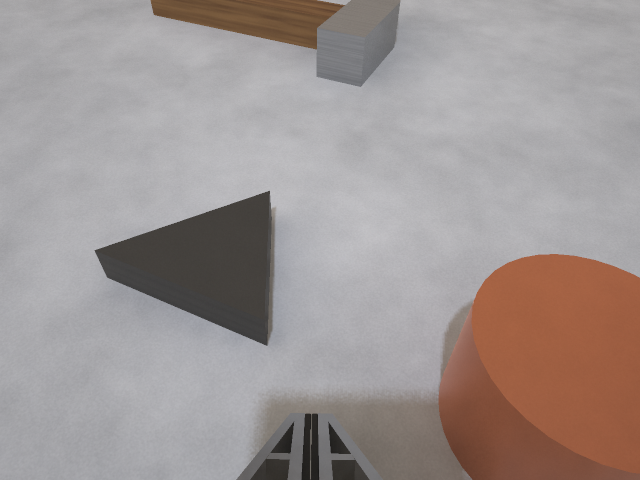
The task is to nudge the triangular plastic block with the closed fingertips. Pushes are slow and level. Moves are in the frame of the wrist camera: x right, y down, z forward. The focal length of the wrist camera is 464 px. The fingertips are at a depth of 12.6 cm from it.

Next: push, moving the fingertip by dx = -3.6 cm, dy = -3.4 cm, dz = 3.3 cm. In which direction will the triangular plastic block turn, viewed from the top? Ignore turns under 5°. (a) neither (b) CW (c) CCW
c
